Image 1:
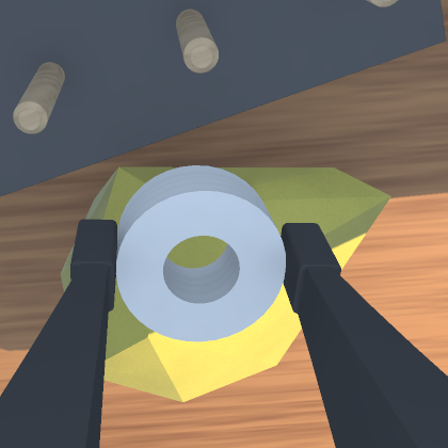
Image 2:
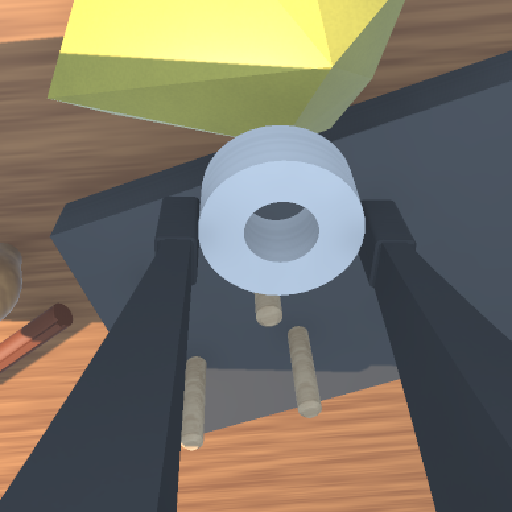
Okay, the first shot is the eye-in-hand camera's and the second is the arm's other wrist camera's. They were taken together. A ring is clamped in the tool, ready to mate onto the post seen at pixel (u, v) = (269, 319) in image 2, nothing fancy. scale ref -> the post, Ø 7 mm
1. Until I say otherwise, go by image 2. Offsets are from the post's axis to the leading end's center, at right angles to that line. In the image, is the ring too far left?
No
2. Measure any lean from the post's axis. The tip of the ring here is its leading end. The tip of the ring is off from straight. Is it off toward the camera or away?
toward
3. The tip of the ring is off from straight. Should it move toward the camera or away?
away
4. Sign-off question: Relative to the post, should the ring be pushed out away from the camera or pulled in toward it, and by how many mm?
Out away from the camera, 39 mm
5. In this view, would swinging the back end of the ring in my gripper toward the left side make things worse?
Yes
